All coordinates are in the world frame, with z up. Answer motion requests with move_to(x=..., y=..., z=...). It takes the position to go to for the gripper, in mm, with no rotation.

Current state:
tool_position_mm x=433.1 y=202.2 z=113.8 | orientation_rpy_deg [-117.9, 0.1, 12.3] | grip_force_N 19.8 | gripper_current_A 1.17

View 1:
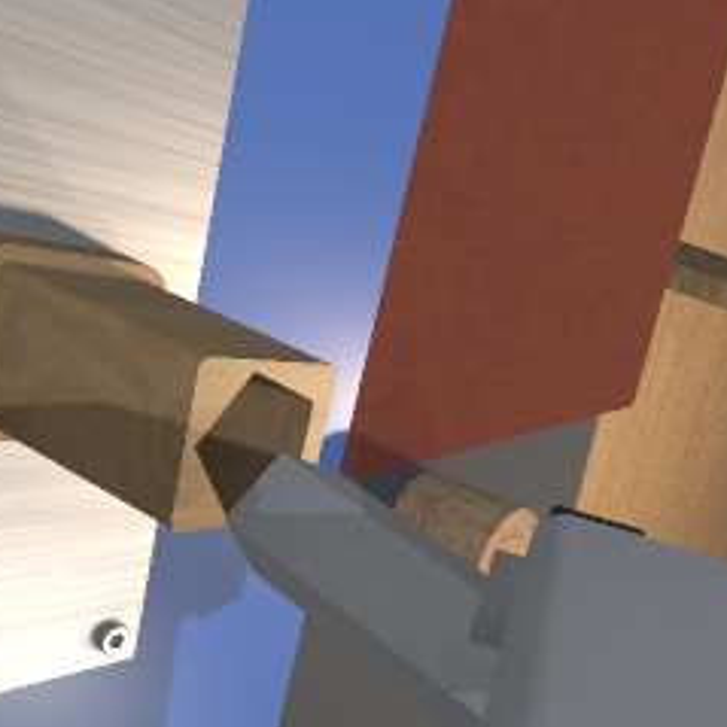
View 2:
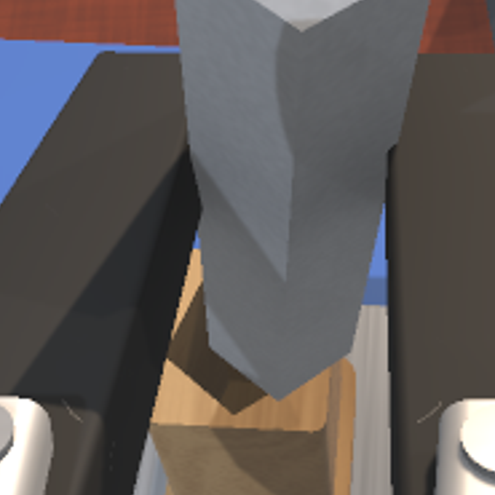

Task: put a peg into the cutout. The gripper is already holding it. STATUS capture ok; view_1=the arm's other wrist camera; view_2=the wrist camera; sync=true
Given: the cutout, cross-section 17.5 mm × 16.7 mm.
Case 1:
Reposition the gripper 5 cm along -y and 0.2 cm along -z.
move_to(x=433.1, y=152.2, z=111.8)

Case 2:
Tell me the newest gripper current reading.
1.17 A

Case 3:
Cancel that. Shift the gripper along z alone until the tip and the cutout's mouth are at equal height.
move_to(x=433.1, y=202.2, z=106.1)
